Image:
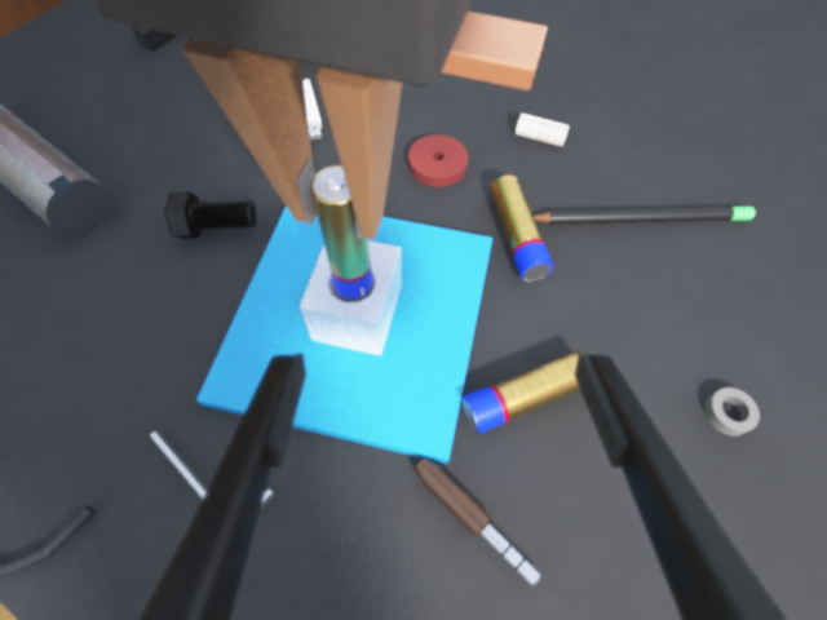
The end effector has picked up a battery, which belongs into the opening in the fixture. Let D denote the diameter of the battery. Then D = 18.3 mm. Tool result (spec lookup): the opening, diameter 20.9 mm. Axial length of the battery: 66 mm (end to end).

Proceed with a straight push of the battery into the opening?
Yes. It's lined up and straight, so slide it straight in.
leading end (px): (353, 281)
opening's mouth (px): (352, 282)
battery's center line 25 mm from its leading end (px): (347, 249)
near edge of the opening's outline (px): (355, 301)
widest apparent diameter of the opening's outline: 44 px
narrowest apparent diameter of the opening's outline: 37 px
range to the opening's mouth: 24.4 cm
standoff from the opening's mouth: 1.8 mm
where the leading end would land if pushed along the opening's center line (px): (353, 283)
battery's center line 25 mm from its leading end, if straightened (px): (347, 249)
